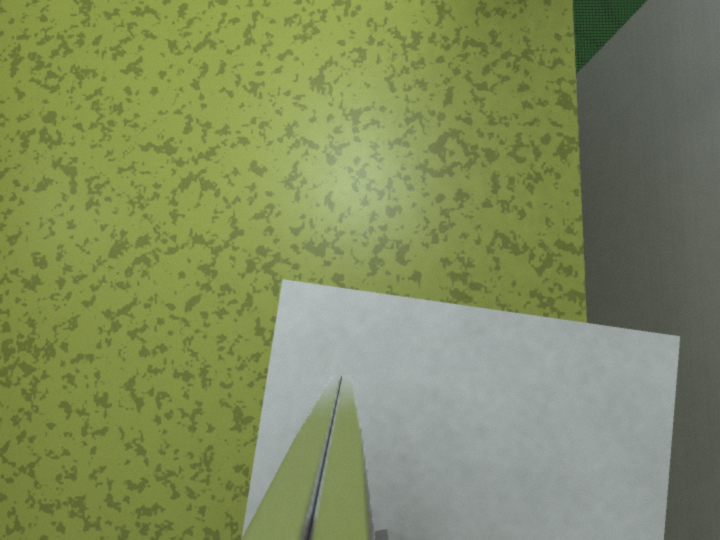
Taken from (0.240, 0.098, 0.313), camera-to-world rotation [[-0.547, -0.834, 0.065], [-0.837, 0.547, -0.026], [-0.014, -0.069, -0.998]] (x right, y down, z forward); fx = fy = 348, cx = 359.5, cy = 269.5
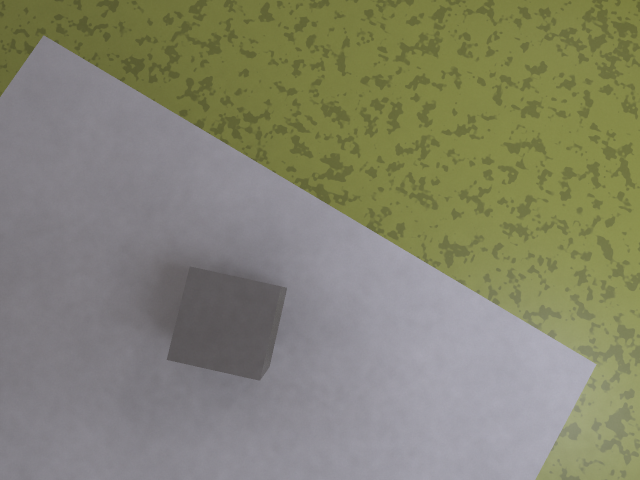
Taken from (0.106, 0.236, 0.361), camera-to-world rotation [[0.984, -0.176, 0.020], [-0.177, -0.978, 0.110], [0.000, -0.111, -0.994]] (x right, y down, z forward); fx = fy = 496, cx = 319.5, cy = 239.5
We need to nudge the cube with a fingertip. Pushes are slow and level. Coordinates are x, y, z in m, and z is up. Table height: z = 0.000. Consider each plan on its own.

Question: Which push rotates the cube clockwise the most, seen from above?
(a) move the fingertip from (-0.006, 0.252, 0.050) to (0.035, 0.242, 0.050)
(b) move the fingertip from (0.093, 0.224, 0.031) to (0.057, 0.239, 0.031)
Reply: (a)

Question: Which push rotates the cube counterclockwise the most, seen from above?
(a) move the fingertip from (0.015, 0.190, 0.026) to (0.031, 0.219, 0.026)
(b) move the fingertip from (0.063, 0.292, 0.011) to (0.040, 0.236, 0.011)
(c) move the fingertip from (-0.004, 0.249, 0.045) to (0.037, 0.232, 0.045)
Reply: (b)

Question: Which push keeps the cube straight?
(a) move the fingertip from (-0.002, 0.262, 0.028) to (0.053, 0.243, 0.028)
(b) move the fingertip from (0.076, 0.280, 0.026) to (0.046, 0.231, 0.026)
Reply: (b)
